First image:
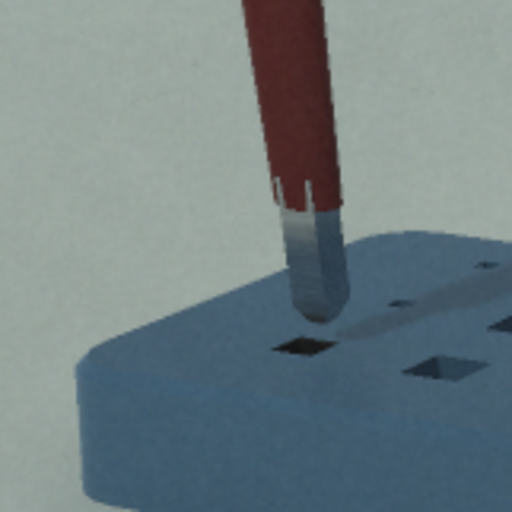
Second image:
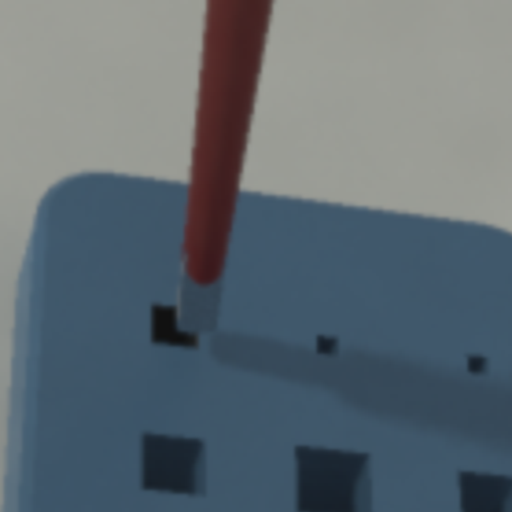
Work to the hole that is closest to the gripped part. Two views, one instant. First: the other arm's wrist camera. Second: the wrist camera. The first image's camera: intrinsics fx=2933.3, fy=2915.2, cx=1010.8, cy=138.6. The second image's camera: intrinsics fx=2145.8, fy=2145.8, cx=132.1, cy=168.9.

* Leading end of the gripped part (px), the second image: [194, 324]
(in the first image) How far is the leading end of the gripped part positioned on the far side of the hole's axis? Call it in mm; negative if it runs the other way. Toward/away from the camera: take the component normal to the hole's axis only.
0.4
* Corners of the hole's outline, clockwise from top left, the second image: [153, 305], [196, 310], [196, 347], [152, 341]
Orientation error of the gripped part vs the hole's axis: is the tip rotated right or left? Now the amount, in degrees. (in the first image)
Right, 5 deg
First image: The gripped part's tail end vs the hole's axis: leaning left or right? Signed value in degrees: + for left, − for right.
5
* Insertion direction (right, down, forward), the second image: [-0.20, 0.60, 0.78]
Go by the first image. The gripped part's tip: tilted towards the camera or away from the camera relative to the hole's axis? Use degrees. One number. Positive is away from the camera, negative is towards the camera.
7
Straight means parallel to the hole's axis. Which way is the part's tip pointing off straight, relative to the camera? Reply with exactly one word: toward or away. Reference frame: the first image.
away
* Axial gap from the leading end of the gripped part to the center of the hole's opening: 2.3 mm
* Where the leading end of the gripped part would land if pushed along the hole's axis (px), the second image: [189, 337]
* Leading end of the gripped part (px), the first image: [324, 319]
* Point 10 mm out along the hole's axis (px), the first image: [300, 239]
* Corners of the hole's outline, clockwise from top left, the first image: [272, 349], [300, 337], [338, 343], [310, 355]
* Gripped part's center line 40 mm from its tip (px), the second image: [233, 43]
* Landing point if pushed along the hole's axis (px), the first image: [325, 343]
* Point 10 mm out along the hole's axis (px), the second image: [198, 266]
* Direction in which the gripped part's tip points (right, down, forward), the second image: [-0.05, 0.61, 0.79]
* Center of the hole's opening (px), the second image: [174, 326]
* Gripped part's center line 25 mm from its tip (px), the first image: [289, 58]
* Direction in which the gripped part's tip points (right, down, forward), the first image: [0.04, 0.93, 0.36]
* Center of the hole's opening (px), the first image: [305, 346]
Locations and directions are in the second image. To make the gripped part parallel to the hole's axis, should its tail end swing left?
No
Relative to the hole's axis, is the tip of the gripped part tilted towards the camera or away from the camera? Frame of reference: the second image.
Away
